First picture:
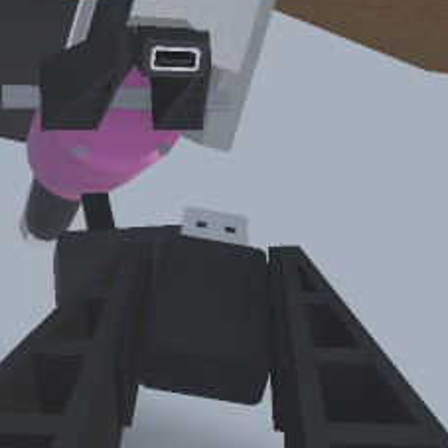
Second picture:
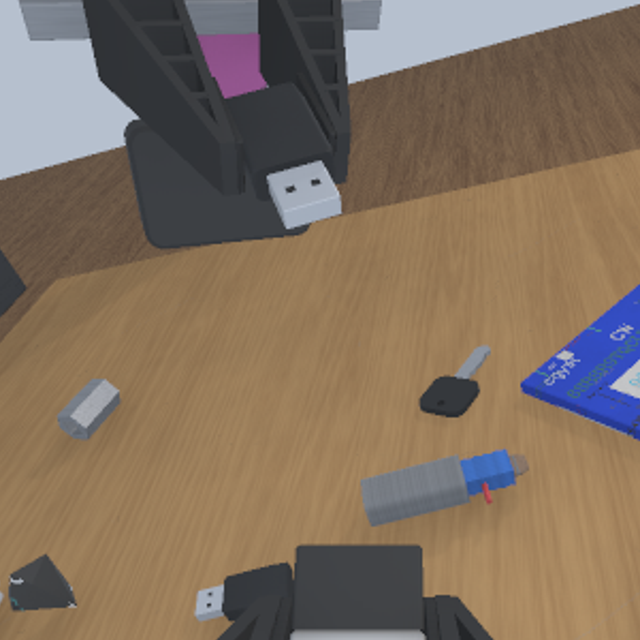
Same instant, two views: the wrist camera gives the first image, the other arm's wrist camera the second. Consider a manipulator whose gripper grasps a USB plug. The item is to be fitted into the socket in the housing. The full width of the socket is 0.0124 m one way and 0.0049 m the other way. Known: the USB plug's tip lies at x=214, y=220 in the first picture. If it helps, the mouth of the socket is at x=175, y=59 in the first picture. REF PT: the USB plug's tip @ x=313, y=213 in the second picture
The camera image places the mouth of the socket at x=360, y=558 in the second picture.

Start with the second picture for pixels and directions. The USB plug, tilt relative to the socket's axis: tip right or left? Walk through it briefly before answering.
Tip at x=313, y=213
30 mm back along its center line: x=271, y=127
If it were straight, that would be at x=320, y=122
The difference has a component of 48.0 px left
At about 4.55 px/mm, that's 48.0 / 4.55 = 10.5 mm
Its rear end leans asin(10.5 / 30) = 20° that way, so its tip points right
So: right
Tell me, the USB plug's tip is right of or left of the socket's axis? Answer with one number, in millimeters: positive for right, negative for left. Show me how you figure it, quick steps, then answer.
Tip at x=313, y=213, socket at x=360, y=558
Gap along the axis ≈ 70.5 mm
Pushed straight in, it lands at x=288, y=536
Its miss has a component of 72.4 px left
Scale that way ≈ 6.57 px/mm
Offset = 72.4 / 6.57 = 11.0 mm
So: -11.0
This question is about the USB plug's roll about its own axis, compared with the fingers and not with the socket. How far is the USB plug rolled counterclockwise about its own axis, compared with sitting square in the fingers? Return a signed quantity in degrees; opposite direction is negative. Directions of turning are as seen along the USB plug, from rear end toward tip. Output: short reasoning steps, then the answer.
Across its tip, its midline runs from x=284, y=221 to x=341, y=205
Square in the fingers, that would run from x=284, y=216 to x=341, y=209
So it's rolled about 11° clockwise
So: -11
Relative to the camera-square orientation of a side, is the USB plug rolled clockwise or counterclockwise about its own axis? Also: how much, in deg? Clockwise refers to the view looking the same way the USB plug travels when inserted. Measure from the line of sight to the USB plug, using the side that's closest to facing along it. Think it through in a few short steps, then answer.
Across its tip, its midline runs from x=284, y=221 to x=341, y=205
Square to the camera, that would run from x=286, y=227 to x=339, y=199
So it's rolled about 14° counterclockwise
So: 14° counterclockwise
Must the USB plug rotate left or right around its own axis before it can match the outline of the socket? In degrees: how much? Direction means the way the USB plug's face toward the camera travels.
2° right
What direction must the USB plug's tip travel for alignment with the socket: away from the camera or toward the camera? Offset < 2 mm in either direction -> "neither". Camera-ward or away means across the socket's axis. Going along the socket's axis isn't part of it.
away
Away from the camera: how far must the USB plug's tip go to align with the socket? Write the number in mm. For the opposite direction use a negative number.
7.3
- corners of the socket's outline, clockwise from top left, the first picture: x=155, y=50, x=197, y=52, x=194, y=67, x=153, y=66
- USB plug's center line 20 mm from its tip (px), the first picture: x=210, y=287
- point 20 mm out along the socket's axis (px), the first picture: x=195, y=84
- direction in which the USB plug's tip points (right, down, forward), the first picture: [0.03, -0.40, 0.91]
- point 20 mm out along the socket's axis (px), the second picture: x=362, y=450
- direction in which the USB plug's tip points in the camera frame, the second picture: [0.35, 0.81, -0.46]
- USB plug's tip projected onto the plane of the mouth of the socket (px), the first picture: x=137, y=85
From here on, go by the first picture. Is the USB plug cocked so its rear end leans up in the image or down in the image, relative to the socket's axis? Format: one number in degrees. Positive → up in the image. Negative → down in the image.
3
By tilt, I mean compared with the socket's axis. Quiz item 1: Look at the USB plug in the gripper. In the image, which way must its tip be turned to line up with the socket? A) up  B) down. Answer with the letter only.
A
